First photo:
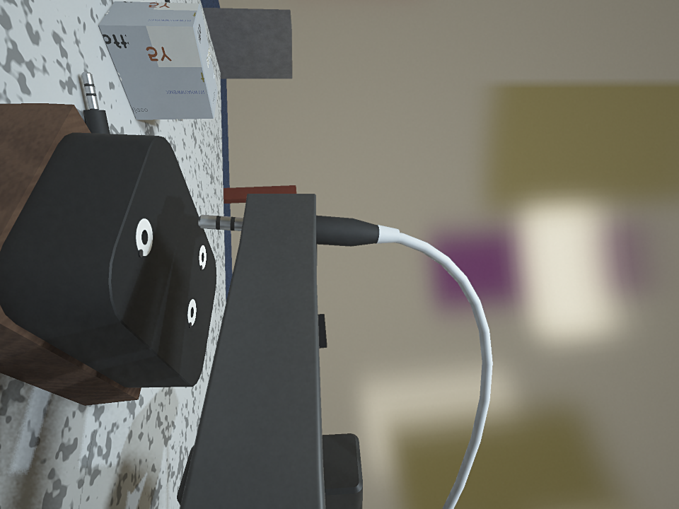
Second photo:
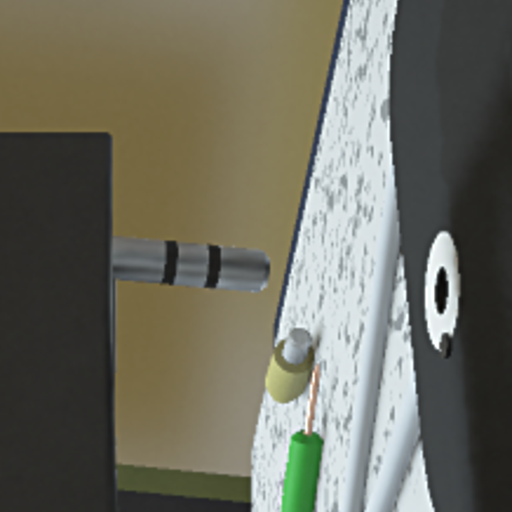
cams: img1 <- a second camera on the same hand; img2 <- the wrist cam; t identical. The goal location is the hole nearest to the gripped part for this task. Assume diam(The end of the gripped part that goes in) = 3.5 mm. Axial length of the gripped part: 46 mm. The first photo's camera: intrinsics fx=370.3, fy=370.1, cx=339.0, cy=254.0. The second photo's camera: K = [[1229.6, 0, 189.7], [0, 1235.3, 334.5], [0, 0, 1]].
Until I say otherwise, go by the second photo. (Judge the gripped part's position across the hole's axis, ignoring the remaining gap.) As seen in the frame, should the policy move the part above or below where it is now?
Below
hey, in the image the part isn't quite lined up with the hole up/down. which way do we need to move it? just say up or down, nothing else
down
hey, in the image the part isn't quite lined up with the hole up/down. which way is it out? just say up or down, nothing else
up
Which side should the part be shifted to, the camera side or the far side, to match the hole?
The camera side, 4 mm.
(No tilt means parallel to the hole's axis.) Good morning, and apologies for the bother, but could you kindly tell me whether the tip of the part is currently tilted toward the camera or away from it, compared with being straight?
Away
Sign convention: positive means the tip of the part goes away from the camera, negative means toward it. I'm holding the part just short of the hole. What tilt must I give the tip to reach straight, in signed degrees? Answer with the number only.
-5.3
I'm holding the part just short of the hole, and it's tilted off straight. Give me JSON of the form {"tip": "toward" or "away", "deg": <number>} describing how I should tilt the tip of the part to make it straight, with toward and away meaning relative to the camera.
{"tip": "toward", "deg": 5.3}
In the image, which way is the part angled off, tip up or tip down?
Tip down
